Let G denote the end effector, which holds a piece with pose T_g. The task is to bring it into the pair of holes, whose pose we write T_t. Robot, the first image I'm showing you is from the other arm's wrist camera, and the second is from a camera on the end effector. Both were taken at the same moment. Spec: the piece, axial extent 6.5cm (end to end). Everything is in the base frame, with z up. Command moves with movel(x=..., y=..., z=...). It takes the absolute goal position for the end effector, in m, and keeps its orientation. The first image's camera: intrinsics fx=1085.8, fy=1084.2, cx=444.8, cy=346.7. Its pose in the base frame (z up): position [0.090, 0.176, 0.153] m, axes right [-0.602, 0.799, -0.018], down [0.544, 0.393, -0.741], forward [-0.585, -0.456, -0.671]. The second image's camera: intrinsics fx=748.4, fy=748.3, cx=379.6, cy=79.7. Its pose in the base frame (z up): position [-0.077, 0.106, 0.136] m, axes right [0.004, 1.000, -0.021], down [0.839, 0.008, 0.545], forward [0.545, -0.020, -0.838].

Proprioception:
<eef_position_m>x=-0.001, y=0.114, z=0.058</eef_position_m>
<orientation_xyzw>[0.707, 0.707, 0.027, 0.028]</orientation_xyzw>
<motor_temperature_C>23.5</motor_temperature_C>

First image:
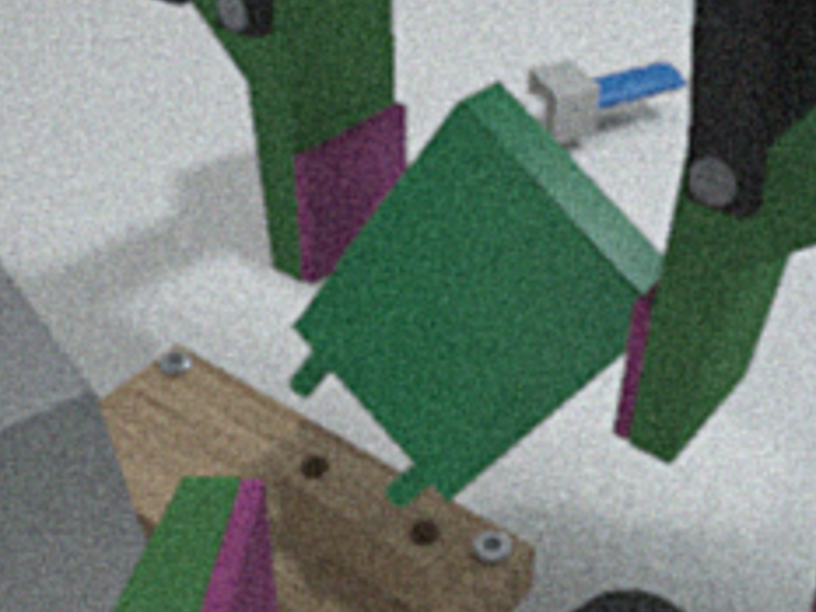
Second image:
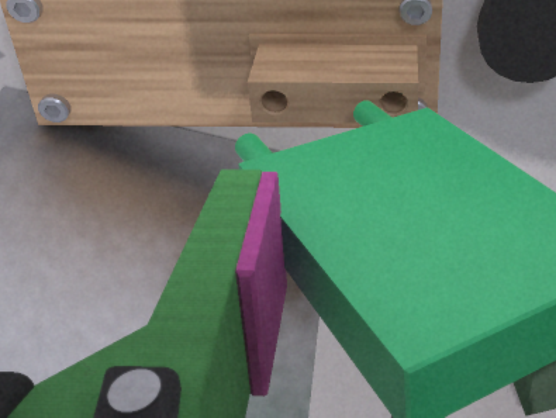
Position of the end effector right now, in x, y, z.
x=-0.001, y=0.114, z=0.058

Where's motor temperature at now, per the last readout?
23.5 C
